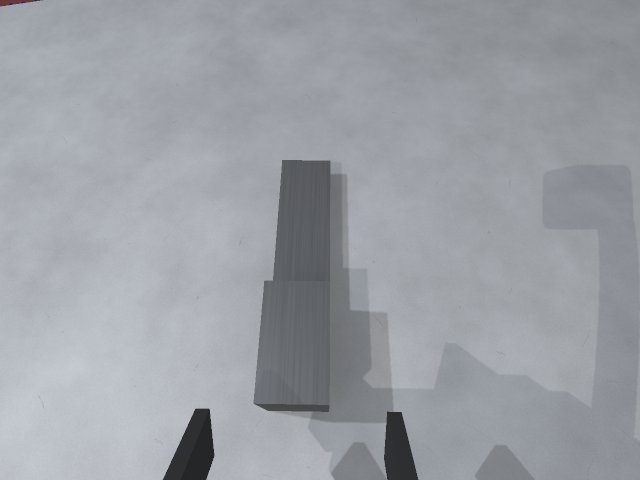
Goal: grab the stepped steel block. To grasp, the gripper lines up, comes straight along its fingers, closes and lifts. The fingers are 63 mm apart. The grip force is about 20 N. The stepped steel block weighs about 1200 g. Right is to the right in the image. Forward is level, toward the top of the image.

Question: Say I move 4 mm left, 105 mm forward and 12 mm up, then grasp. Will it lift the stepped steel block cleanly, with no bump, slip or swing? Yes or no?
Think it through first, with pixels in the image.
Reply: Open fingertips: (226, 178) and (362, 179)
Their height above the table: 87 mm
Way in: clear.
Between the pads: nothing. They close 47 mm to the side of it.
Answer: No
